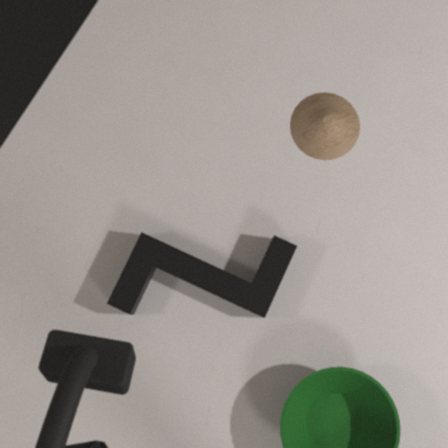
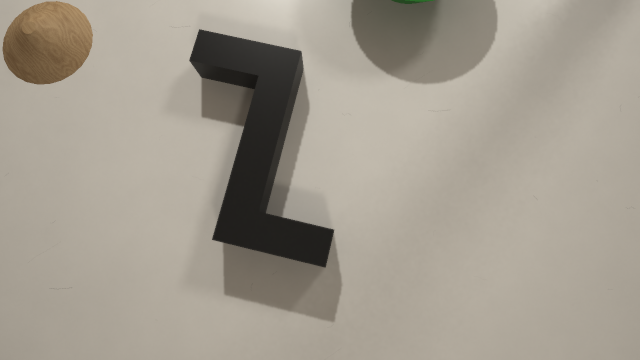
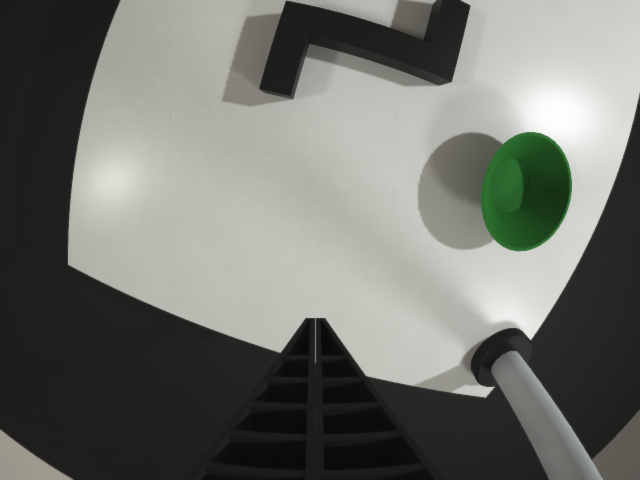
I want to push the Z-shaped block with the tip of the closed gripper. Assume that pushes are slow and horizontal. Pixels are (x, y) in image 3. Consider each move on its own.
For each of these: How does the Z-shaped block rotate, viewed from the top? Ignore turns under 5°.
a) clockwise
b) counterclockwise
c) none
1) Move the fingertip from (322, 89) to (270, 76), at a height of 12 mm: a
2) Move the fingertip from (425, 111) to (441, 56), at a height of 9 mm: b
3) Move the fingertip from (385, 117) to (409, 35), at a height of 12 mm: b
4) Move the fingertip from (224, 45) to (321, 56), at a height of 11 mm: b
